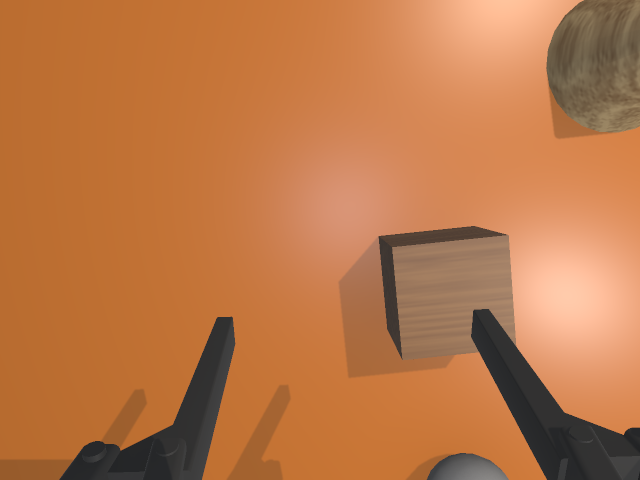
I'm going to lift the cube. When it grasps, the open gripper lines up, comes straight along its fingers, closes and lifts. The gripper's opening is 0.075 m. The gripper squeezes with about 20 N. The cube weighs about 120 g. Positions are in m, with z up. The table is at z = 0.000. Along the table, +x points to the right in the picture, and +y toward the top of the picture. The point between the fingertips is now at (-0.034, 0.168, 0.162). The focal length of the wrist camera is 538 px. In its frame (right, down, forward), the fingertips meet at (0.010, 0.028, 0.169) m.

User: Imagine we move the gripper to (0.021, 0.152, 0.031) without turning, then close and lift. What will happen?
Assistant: It's held firmly, and lifts cleanly.

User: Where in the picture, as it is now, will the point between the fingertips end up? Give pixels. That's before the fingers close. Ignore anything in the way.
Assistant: (435, 292)
